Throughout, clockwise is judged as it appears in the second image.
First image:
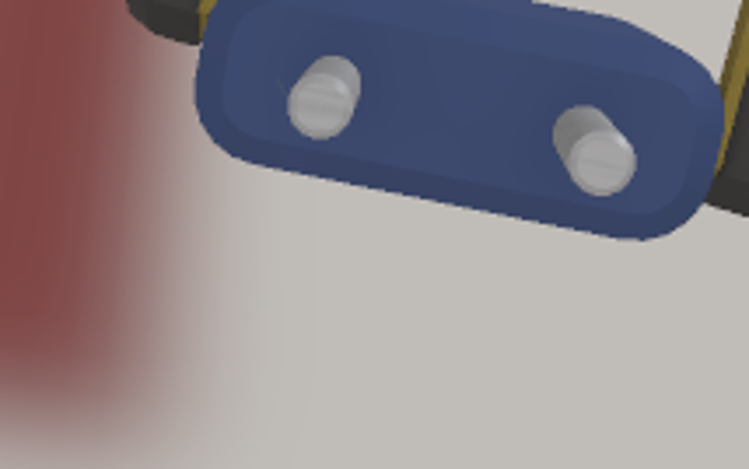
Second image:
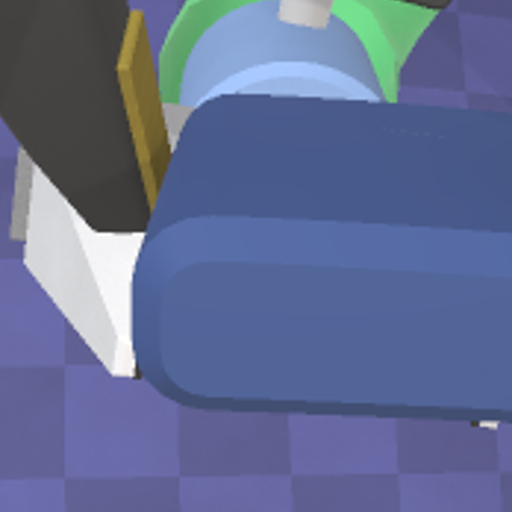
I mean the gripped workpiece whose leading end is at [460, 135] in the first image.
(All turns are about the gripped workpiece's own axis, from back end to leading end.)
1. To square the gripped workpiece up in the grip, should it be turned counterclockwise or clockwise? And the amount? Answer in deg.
5 degrees counterclockwise
